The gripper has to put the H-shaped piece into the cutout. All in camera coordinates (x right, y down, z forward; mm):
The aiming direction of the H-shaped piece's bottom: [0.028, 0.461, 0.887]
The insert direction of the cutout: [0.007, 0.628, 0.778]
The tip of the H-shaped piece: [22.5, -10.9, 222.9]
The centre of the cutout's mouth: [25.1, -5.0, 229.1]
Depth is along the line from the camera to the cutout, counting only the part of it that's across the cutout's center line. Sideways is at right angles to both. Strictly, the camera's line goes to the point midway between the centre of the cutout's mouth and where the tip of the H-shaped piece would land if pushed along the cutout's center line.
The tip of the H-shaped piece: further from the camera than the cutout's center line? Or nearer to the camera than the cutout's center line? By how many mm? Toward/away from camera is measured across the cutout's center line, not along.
further, 0.3 mm
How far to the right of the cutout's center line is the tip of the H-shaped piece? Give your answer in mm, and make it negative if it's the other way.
-2.6
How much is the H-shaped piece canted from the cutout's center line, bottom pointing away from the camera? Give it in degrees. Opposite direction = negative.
11
